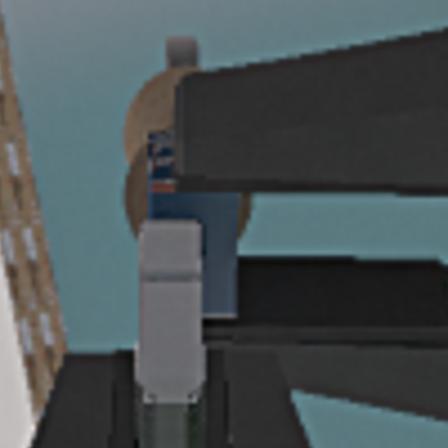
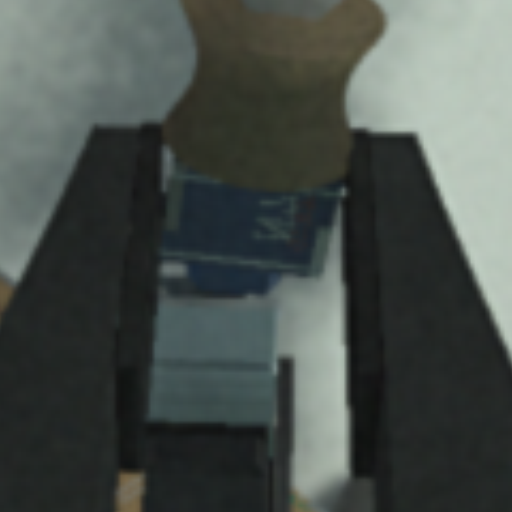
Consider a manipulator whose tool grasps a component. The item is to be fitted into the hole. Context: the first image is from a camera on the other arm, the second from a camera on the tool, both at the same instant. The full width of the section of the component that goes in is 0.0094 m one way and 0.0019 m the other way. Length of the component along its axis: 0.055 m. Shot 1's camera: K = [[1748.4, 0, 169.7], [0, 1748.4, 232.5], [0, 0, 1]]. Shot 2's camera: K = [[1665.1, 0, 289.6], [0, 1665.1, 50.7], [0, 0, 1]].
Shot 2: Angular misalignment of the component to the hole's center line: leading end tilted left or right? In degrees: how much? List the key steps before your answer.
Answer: Leading end at (232, 286)
30 mm back along its center line: (278, 41)
If it were straight, that would be at (236, 42)
The difference has a component of 41.8 px right
At about 11.48 px/mm, that's 41.8 / 11.48 = 3.6 mm
Its tail end leans asin(3.6 / 30) = 7° that way, so its leading end points left
So: 7° left
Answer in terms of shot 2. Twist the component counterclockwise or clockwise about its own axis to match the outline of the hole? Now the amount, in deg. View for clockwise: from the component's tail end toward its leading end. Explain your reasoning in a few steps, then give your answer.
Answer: Across its leading end, its midline runs from (189, 282) to (274, 291)
Matched to the hole, that would run from (189, 281) to (274, 292)
So it's rolled about 1° counterclockwise
So: 1° clockwise
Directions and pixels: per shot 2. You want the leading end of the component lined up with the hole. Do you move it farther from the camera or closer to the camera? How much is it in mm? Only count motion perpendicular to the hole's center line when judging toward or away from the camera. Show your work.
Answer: Shot 2: leading end at (232, 286), hole at (207, 286)
Shot 1: leading end at (195, 285), hole at (169, 282)
Let g be the gap along the axis, d the offset away from shot 2's camera, and s the offset to the right in shot 2
s ≈ 2.4 mm
In shot 2 it looks 0.0 mm out along the axis: 0.7 g + 0.71 d - 0.01 s = 0.0
In shot 1 it looks 2.5 mm across the axis (right is positive): -1.0 d - 0.05 s = 2.5
Solving: g = 2.7 mm, d = -2.6 mm
So: 2.6 mm farther
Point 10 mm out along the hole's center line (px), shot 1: (169, 222)
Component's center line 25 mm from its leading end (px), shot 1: (186, 170)
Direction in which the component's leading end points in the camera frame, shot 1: [0.03, 0.49, -0.87]
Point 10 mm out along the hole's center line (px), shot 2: (208, 213)
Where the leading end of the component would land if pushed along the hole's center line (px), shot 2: (232, 306)
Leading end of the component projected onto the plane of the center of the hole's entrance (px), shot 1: (195, 302)
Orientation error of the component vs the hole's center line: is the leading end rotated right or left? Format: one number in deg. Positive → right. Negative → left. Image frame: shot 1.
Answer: 1
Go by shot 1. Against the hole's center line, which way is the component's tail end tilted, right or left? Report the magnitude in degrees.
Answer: 1° left
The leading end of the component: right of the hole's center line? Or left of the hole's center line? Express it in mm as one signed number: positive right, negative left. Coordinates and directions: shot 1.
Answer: 2.5
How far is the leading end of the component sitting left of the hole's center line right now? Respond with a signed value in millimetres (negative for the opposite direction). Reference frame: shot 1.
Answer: -2.5
